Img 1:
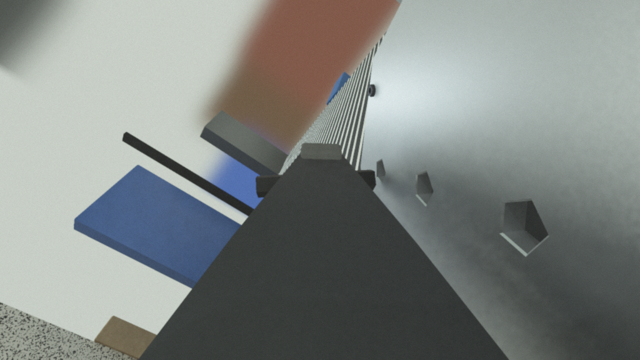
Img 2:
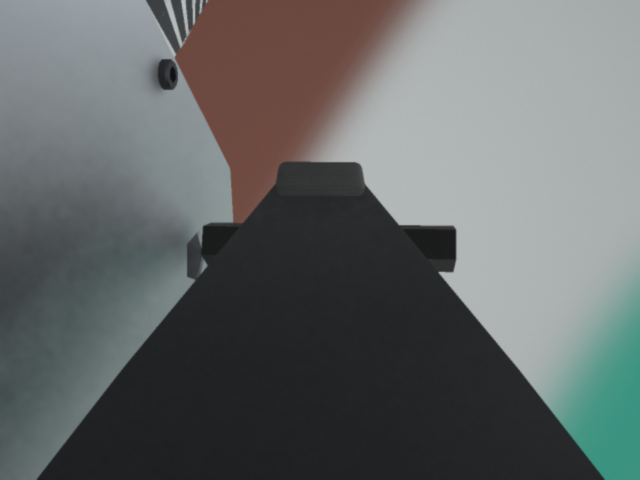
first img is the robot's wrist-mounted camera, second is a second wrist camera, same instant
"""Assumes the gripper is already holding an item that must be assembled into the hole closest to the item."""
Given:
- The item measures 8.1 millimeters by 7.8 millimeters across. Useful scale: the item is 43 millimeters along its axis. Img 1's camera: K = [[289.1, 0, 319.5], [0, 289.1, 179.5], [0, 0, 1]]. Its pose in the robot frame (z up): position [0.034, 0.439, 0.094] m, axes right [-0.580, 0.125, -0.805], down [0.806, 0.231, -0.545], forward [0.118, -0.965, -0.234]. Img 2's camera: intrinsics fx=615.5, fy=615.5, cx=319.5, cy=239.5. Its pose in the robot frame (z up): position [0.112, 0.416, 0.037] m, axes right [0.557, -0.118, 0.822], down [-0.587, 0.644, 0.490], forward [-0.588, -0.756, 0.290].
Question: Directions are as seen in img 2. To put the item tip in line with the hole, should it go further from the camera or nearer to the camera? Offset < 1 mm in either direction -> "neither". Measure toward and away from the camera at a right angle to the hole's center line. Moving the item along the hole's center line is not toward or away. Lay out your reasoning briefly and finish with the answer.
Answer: Img 2: tip at (207, 243), hole at (195, 257)
Img 1: tip at (372, 179), hole at (380, 171)
Let g be the gap along the axis, d the offset away from img 2's camera, and s the offset downward in img 2
s ≈ -2.7 mm
In img 2 it looks 1.9 mm out along the axis: 0.94 g + 0.35 d = 1.9
In img 1 it looks 2.9 mm across the axis (down is positive): -0.82 d - 0.57 s = 2.9
Solving: g = 2.6 mm, d = -1.7 mm
=> Further
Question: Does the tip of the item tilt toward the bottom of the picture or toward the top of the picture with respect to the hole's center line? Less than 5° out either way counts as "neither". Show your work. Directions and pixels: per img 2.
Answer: Tip at (207, 243)
30 mm back along its center line: (376, 246)
If it were straight, that would be at (375, 253)
The difference has a component of 7.5 px toward the top of the picture
At about 5.83 px/mm, that's 7.5 / 5.83 = 1.3 mm
Its rear end leans asin(1.3 / 30) = 2° that way, so its tip points toward the bottom of the picture
=> neither
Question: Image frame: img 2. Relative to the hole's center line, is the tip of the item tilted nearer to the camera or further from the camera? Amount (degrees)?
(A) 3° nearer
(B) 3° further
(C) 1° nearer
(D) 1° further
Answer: A
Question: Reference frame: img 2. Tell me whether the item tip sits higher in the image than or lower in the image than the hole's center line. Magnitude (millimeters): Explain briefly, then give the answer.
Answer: Tip at (207, 243), hole at (195, 257)
Gap along the axis ≈ 2.7 mm
Pushed straight in, it lands at (193, 242)
Its miss has a component of 14.9 px toward the top of the picture
Scale that way ≈ 5.55 px/mm
Offset = 14.9 / 5.55 = 2.7 mm
=> Higher, 2.7 mm
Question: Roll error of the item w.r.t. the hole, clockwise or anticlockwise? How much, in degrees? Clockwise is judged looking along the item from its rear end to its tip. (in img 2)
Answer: Clockwise, 17°
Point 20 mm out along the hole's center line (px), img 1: (328, 174)
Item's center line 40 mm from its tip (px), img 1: (266, 185)
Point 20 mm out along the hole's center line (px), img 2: (303, 264)
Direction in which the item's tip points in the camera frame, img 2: [-0.99, -0.02, 0.12]
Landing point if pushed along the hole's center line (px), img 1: (379, 178)
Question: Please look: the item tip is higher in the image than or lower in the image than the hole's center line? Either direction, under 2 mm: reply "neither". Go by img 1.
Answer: Lower
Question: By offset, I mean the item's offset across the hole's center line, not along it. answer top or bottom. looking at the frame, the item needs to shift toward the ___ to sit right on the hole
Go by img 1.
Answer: top
